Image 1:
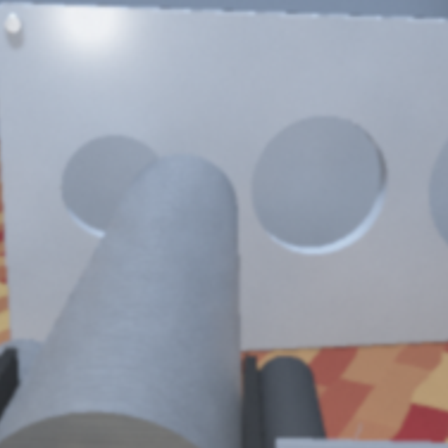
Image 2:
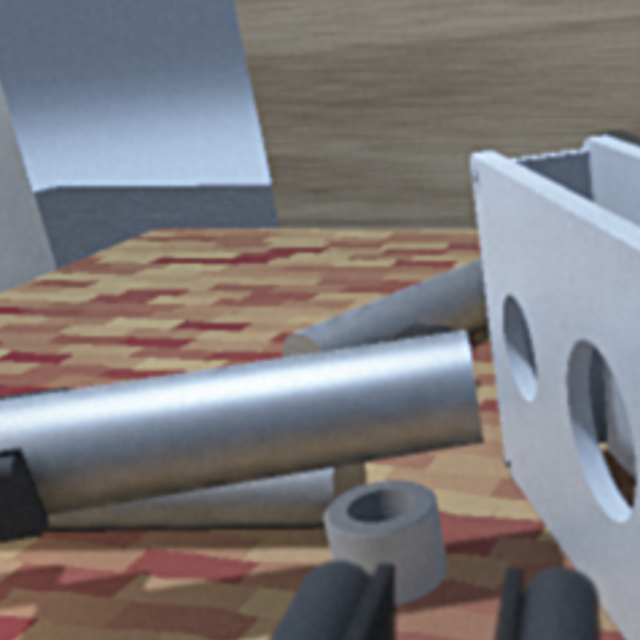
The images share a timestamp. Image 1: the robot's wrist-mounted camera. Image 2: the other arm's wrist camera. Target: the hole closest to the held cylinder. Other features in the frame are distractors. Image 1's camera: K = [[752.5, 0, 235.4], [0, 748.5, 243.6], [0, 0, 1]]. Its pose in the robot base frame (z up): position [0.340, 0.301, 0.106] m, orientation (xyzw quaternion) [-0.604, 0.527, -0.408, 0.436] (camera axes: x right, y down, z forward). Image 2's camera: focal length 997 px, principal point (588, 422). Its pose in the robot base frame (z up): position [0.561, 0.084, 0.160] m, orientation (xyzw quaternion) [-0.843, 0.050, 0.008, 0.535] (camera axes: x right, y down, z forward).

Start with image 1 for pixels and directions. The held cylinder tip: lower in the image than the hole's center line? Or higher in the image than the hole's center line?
Lower
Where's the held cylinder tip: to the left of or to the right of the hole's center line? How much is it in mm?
18 mm right
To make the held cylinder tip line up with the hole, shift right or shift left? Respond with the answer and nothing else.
Left
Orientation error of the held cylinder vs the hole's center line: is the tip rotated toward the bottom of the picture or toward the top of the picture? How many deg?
1° up
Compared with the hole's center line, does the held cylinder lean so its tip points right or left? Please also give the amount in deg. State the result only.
10° right
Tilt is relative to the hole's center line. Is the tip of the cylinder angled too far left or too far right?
Too far right
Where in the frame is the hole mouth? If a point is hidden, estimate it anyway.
(115, 187)
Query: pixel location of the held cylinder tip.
(182, 208)
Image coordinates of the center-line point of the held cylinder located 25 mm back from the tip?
(175, 234)
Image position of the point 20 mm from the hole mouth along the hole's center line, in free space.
(118, 203)
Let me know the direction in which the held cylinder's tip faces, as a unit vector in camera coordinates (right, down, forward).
[0.00, -0.31, 0.95]
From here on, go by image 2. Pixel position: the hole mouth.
(518, 347)
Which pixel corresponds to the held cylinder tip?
(474, 387)
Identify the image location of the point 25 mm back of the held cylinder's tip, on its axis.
(382, 401)
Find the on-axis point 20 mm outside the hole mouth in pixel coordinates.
(452, 360)
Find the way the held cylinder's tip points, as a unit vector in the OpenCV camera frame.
[0.98, -0.16, 0.13]
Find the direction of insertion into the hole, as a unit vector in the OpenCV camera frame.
[0.93, -0.21, 0.30]
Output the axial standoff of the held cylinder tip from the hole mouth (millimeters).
19
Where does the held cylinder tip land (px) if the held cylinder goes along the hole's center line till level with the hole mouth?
(538, 373)
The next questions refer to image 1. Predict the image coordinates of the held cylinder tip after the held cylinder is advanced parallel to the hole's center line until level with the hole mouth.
(175, 193)
